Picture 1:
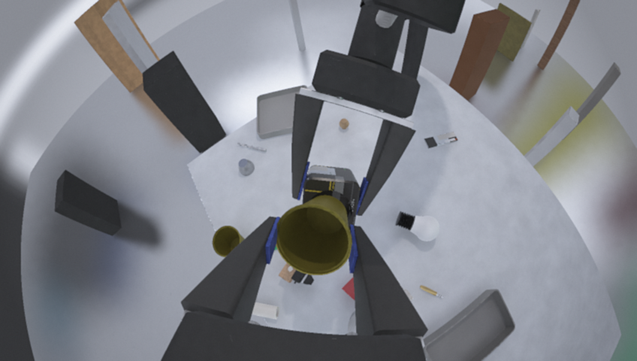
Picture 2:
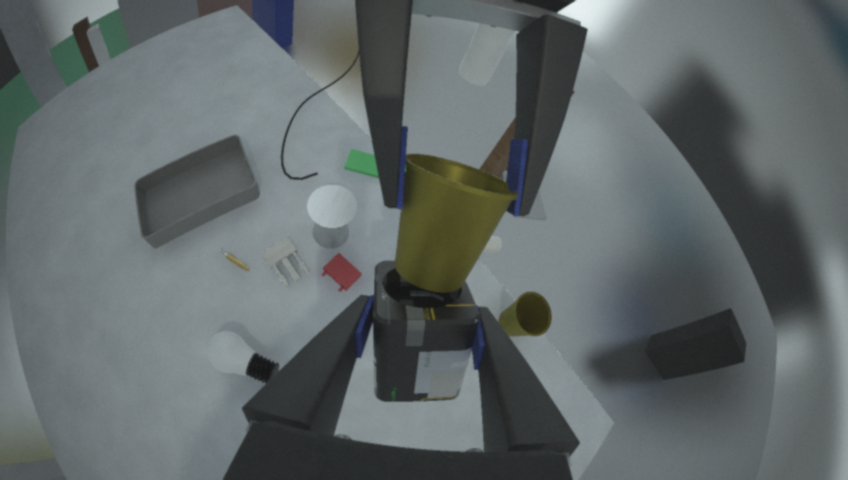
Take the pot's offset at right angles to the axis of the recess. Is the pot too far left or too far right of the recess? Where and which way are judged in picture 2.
right
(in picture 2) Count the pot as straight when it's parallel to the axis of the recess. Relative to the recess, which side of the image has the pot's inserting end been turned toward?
Left
